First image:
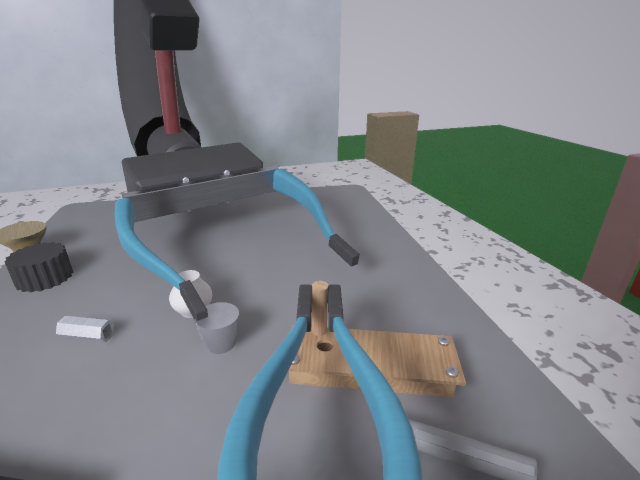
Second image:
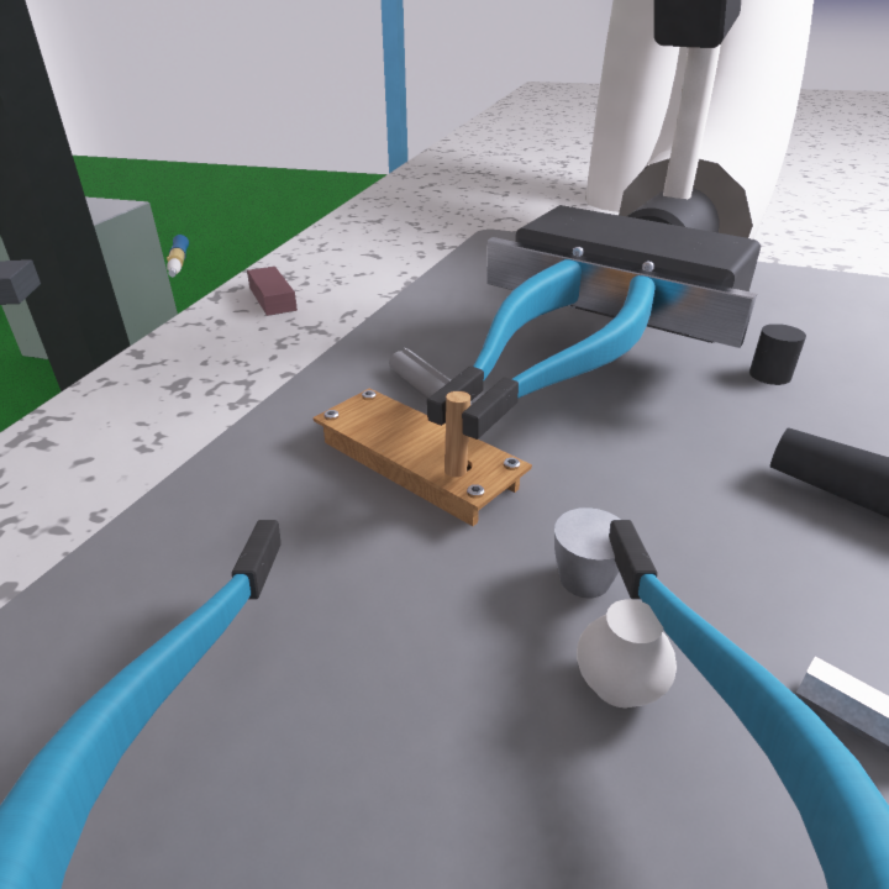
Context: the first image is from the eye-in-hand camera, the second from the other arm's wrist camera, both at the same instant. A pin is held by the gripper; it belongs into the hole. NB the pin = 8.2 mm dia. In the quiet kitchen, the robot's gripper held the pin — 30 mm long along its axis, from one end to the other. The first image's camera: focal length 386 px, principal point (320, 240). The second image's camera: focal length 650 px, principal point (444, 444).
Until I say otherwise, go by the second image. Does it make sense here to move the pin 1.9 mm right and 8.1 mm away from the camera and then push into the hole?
Not yet. Swing the pin's top 3° towards the camera, pivoting on its tip. Then make that move, and push it straight in.

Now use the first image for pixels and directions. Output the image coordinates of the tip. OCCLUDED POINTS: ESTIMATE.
(319, 330)

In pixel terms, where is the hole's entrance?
(324, 345)

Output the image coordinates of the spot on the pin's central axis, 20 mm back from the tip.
(319, 301)

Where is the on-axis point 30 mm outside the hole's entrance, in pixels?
(325, 298)

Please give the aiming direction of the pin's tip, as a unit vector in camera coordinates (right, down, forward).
[-0.01, 0.86, 0.50]

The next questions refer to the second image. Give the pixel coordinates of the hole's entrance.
(460, 465)

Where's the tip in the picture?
(455, 470)

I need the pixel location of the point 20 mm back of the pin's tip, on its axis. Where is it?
(457, 423)

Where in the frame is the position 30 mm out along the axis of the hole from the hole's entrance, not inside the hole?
(461, 396)

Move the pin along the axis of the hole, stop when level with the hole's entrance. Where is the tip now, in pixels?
(455, 478)

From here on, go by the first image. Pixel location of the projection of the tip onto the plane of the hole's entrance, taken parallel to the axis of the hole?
(319, 335)
